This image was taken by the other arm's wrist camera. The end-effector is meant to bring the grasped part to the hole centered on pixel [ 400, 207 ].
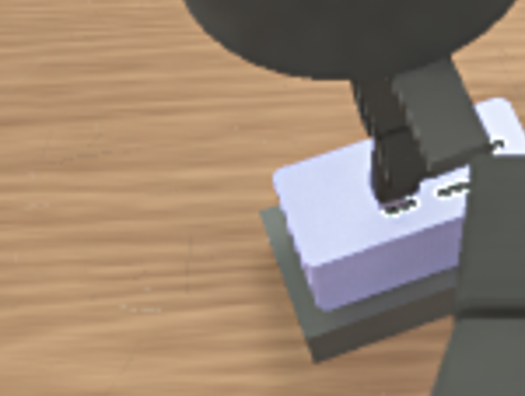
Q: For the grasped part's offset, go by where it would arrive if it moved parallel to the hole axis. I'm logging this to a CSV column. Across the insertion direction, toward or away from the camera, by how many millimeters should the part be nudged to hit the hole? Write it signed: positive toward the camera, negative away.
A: -3.9
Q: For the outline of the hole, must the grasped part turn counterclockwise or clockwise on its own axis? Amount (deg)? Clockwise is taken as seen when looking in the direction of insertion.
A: Hard to tell from this view: probably between 17° clockwise and 15° counterclockwise. A closer look or another angle would help.
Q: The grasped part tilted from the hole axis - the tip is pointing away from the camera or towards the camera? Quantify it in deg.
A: Unclear from this view: probably between 45° towards and 5° away. A closer look or another angle would help.
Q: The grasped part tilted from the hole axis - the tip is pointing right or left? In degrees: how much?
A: Can't tell exactly from this view: probably between 43° left and 1° left. I'd look again from closer, or from another side.
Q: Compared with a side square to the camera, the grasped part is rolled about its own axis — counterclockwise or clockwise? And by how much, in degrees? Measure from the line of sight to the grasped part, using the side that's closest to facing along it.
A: Hard to tell from this view: probably between 10° counterclockwise and 42° counterclockwise. I'd look again from closer, or from another side.
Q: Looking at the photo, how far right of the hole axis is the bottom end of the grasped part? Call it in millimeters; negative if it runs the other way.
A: -2.2
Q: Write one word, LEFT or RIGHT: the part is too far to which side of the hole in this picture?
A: LEFT
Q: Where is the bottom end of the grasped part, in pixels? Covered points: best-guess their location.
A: (392, 203)
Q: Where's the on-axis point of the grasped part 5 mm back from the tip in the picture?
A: (393, 193)
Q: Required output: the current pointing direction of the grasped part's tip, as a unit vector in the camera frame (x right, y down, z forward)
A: [-0.16, 0.50, 0.85]
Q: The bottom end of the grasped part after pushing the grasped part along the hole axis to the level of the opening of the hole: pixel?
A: (394, 220)
